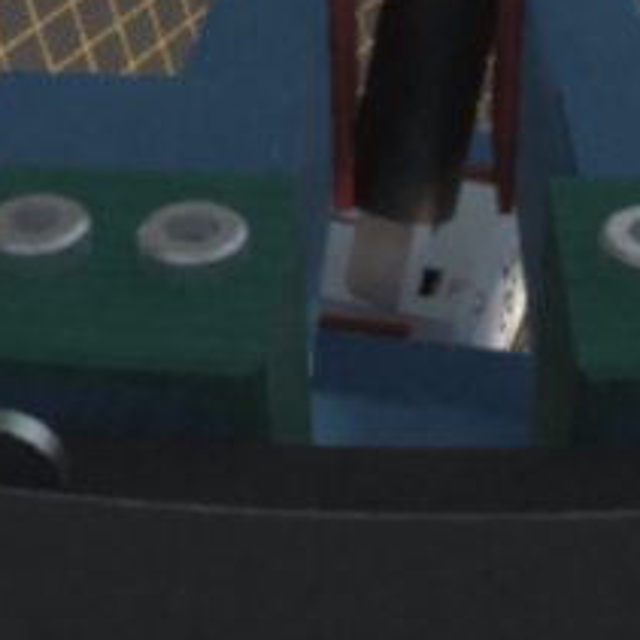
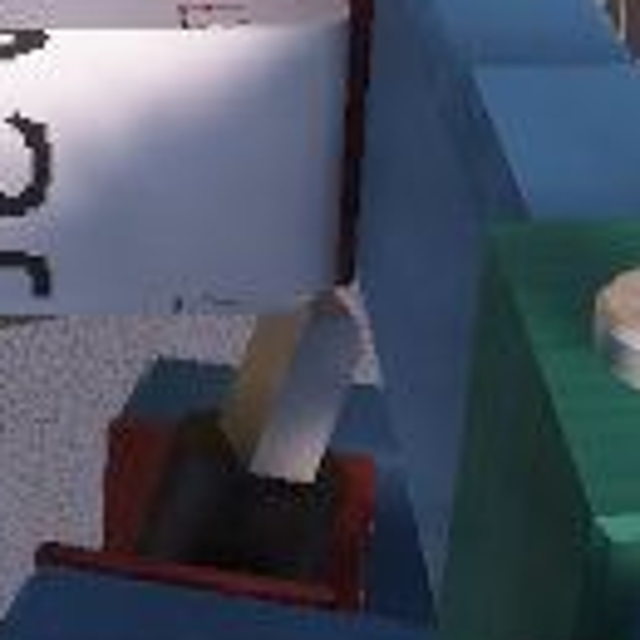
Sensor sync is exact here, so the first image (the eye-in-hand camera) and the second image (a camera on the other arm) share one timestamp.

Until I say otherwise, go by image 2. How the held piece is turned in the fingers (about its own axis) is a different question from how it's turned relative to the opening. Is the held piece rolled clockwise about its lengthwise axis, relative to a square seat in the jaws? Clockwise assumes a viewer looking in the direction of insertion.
yes
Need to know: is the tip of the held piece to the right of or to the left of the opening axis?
right
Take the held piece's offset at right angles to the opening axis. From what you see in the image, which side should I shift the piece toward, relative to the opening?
The left
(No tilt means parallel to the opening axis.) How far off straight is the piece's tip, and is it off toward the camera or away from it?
8.4°, away from the camera
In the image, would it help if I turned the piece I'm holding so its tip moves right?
No
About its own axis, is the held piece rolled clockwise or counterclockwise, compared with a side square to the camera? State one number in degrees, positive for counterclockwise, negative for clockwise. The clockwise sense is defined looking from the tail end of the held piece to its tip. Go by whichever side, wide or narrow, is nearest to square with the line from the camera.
-26.8
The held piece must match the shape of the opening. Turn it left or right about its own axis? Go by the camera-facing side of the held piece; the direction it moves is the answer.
left
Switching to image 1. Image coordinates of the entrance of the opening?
[404, 277]
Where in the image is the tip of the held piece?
[378, 299]
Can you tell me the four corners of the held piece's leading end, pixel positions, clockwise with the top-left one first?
[350, 295], [366, 287], [407, 303], [391, 312]
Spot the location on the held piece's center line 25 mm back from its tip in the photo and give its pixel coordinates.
[433, 36]
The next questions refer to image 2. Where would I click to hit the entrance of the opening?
[187, 260]
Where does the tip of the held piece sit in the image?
[321, 301]
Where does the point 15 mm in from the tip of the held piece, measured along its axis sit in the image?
[231, 537]
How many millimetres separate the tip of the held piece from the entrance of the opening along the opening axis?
2.6 mm
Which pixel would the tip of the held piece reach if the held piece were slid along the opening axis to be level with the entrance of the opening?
[324, 257]
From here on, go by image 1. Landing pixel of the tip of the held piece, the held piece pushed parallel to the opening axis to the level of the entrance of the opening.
[379, 321]
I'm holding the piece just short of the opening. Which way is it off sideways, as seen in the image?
Left.
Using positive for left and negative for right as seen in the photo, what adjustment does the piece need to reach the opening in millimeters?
-2.4 mm
